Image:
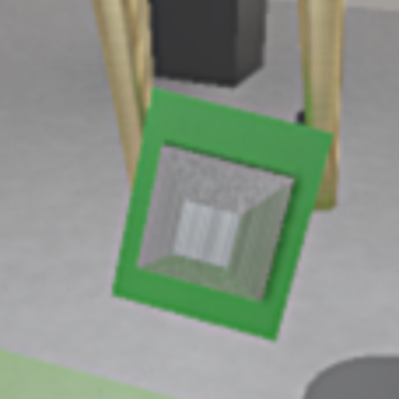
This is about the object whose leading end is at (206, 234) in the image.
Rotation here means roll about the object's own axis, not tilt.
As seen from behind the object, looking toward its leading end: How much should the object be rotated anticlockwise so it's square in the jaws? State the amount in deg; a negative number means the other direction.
-18

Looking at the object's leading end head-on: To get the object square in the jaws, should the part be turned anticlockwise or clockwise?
Anticlockwise
